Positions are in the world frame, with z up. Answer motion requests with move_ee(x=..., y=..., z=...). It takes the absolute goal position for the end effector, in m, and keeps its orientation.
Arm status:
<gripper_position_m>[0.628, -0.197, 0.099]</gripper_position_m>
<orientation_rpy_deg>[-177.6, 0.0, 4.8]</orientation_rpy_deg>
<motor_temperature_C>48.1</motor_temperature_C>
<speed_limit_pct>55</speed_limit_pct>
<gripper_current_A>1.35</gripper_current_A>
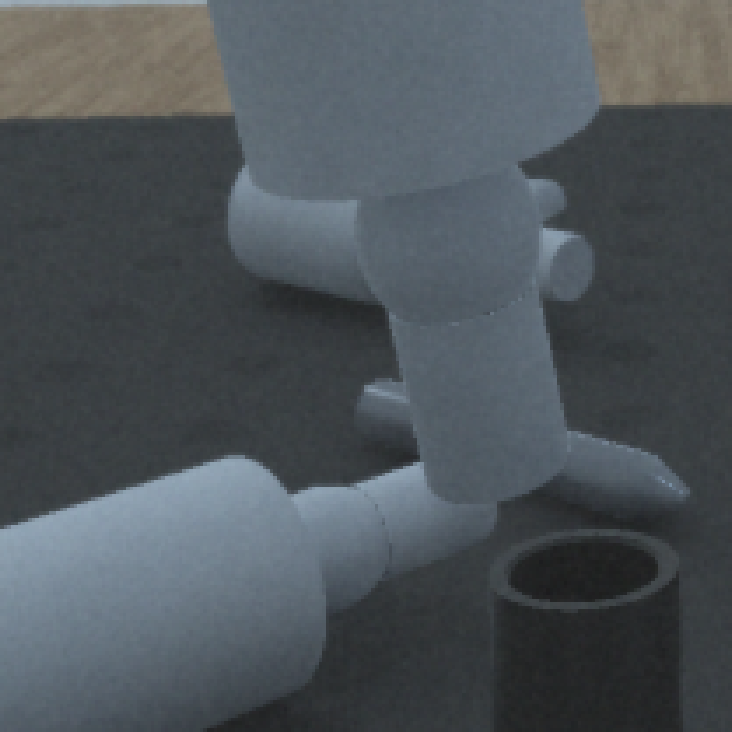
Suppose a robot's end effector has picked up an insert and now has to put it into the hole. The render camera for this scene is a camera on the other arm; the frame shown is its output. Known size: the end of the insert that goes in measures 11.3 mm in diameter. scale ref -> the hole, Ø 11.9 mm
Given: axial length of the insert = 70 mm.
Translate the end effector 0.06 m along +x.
move_ee(x=0.688, y=-0.197, z=0.099)
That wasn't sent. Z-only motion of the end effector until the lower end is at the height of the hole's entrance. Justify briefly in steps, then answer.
Now at [0.628, -0.197, 0.099]
Move by [0.000, 0.000, -0.010]
x: 0.628 + 0.000 = 0.628
y: -0.197 + 0.000 = -0.197
z: 0.099 - 0.010 = 0.089
=> move_ee(x=0.628, y=-0.197, z=0.089)
